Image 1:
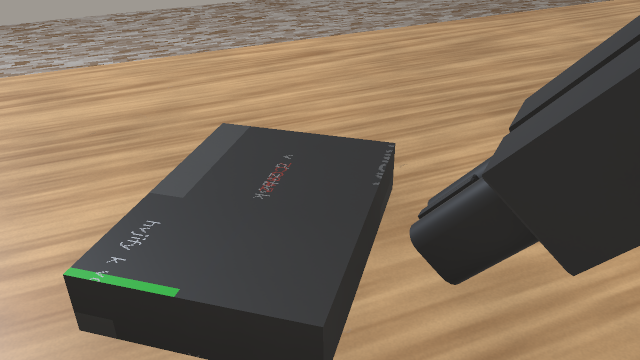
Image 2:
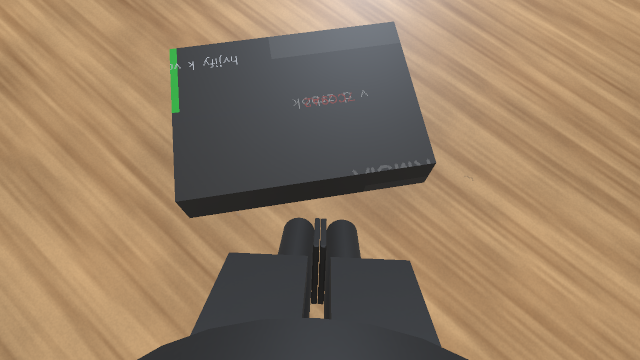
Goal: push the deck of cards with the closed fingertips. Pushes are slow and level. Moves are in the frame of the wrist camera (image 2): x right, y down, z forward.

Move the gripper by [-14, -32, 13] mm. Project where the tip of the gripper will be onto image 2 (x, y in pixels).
[282, 155]

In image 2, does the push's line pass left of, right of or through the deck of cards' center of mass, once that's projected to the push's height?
Left of it

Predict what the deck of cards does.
It slides, and turns clockwise by about 15° (seen from above).

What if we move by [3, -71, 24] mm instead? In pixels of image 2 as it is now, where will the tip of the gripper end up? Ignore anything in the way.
[327, 62]
